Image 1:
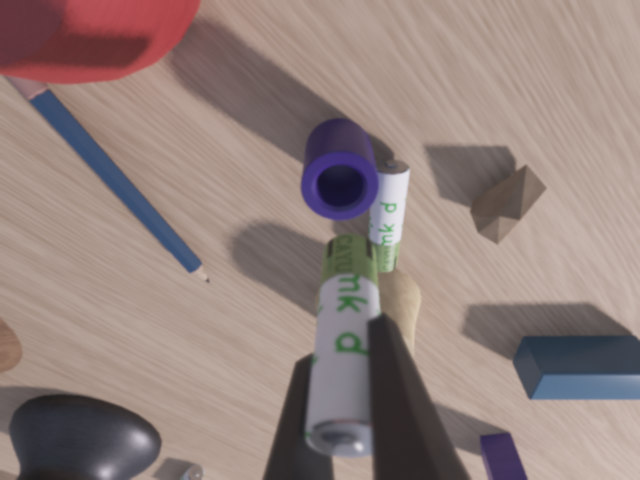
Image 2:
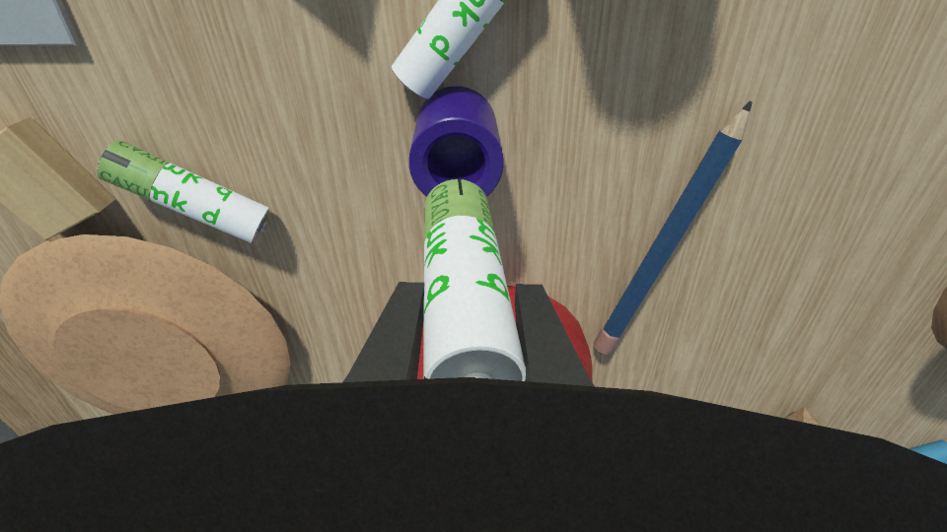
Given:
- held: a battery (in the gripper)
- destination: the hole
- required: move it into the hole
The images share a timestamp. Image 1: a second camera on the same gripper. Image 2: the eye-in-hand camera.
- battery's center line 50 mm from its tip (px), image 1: (346, 441)
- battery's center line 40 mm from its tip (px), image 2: (470, 332)
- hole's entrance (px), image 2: (456, 165)
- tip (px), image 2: (456, 208)
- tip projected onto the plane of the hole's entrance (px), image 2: (456, 153)

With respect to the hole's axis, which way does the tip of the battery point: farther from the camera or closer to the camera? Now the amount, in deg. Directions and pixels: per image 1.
closer, 1.7 degrees

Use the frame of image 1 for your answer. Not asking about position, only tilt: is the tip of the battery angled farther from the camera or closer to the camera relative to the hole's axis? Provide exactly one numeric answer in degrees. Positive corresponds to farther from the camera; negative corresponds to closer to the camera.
-1.7
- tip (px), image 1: (349, 253)
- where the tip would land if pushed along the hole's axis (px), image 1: (345, 195)
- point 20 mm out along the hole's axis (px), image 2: (456, 198)
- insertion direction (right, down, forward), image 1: [0.03, -0.59, 0.80]
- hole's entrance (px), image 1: (339, 188)
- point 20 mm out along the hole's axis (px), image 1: (340, 220)
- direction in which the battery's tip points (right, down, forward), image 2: [-0.08, -0.59, 0.81]

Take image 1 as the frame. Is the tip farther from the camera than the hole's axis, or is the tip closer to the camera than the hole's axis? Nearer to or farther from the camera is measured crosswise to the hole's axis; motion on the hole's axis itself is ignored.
farther

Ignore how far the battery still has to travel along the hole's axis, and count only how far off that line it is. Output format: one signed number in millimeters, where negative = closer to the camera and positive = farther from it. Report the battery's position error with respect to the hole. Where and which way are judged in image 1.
3.0

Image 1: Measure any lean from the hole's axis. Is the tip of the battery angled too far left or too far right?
Too far right

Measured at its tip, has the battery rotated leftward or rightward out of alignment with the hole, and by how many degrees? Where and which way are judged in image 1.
Rightward, 2.7°
